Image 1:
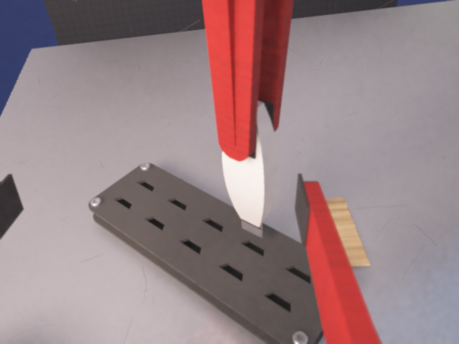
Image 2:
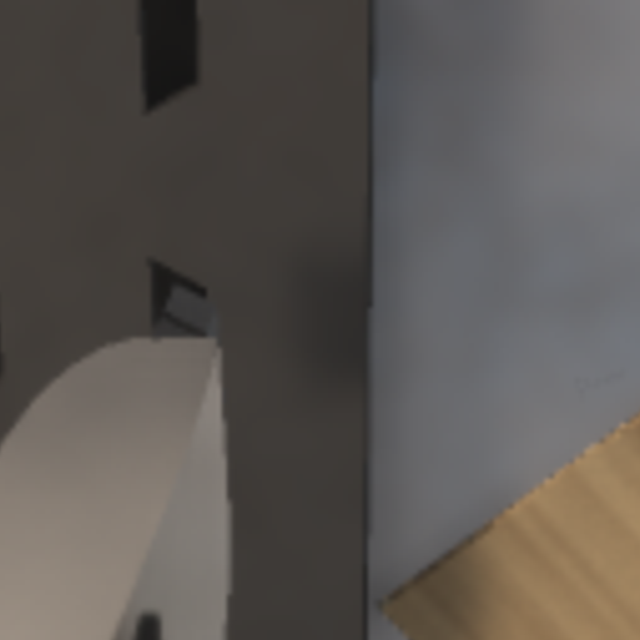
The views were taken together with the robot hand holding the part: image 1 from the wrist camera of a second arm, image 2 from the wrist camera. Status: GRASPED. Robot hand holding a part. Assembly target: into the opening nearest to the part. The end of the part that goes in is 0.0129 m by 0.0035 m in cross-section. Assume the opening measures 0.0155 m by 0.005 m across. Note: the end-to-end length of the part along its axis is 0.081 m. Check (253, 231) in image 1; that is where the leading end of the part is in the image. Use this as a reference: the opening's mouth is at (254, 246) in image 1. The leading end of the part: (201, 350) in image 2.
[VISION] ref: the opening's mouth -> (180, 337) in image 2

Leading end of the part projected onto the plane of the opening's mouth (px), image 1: (253, 241)
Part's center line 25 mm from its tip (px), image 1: (252, 199)
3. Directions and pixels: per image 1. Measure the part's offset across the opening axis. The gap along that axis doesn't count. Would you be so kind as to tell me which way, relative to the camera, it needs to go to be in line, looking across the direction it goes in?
Toward the camera
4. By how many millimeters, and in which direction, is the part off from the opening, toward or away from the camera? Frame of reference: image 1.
3.9 mm away from the camera
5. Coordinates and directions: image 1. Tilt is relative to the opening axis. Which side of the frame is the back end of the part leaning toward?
Left
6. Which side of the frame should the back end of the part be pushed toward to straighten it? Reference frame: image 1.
Right
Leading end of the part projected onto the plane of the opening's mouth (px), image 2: (212, 313)
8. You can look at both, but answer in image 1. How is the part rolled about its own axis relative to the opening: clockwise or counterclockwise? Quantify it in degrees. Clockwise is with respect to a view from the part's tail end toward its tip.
2° counterclockwise
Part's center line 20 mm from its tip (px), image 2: (163, 449)
